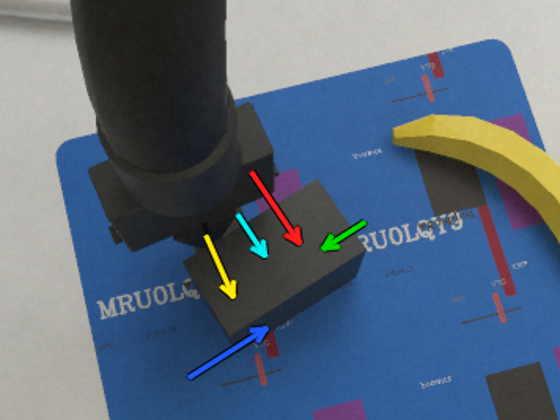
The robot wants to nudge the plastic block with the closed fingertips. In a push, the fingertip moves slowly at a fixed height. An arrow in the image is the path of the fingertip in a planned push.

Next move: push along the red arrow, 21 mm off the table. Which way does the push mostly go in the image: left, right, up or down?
down

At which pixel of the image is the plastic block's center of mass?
[275, 270]

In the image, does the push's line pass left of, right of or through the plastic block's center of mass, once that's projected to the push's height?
Right of it

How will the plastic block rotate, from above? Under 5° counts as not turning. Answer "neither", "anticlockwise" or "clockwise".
clockwise
